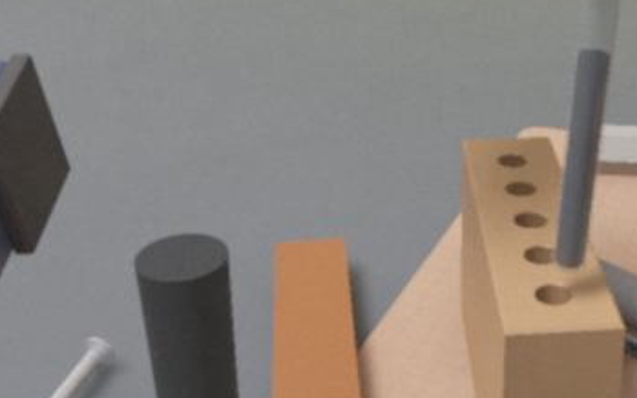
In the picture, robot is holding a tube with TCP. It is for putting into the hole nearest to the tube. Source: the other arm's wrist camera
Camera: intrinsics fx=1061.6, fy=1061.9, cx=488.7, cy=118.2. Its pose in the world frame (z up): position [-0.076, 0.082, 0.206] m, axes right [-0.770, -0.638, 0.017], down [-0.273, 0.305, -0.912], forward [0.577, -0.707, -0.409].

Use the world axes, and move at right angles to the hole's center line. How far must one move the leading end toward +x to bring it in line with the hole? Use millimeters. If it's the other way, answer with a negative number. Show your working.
Move to the right ≈ -3.2 mm, along [-0.82, -0.57, 0.00]
Move further from the camera ≈ -0.1 mm, along [0.57, -0.82, 0.00]
x: -3.2 × -0.82 + -0.1 × 0.57 = 2.6 mm
Final answer: 2.6
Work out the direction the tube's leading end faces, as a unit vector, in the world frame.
[0.05, 0.03, -1.00]
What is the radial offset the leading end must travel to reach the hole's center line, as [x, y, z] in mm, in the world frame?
[2.6, 1.9, 0.0]
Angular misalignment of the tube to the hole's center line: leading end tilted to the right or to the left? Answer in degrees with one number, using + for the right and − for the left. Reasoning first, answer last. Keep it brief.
Leading end at (568, 264)
50 mm back along its center line: (592, 68)
If it were straight, that would be at (579, 66)
The difference has a component of 13.1 px to the right
At about 4.63 px/mm, that's 13.1 / 4.63 = 2.8 mm
Its tail end leans asin(2.8 / 50) = 3° that way, so its leading end points to the left
Final answer: -3
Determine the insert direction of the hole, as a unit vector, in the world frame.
[0.00, 0.00, -1.00]
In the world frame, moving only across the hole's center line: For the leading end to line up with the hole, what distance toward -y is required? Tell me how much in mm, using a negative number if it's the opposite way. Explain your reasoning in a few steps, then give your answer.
Move to the right ≈ -3.2 mm, along [-0.82, -0.57, 0.00]
Move further from the camera ≈ -0.1 mm, along [0.57, -0.82, 0.00]
y: -3.2 × -0.57 + -0.1 × -0.82 = 1.9 mm
Final answer: -1.9
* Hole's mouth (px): (553, 294)
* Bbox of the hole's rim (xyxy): [534, 283, 572, 304]
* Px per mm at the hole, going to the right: 4.2
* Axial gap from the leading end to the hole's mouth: 8.5 mm
